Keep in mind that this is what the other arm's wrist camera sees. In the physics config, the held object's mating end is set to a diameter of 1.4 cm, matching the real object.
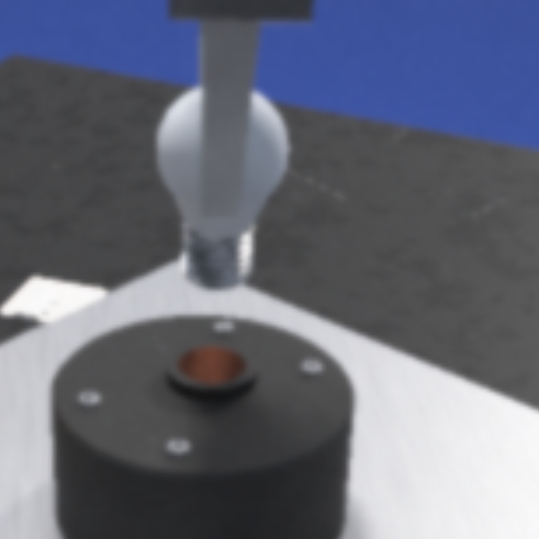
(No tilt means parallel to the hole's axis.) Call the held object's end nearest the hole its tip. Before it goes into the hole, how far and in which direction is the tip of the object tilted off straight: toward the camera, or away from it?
13° away from the camera
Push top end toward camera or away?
away
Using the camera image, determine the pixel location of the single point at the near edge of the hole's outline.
[211, 382]
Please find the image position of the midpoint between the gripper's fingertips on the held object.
[217, 153]
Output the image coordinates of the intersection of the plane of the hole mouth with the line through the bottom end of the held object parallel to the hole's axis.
[214, 372]
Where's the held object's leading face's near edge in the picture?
[215, 292]
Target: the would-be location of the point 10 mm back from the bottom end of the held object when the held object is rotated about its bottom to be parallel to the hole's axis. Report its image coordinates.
[217, 224]
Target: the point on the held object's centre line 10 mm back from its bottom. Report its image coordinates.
[218, 231]
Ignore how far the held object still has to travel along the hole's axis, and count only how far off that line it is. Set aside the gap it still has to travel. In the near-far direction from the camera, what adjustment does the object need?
Move it farther from the camera.
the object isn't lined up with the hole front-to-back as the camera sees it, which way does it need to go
back, away from the camera
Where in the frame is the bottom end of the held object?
[216, 270]
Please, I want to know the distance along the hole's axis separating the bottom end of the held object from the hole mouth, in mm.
23.9 mm
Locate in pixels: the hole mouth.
[211, 364]
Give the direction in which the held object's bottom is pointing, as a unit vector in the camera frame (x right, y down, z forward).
[-0.02, 0.75, 0.66]
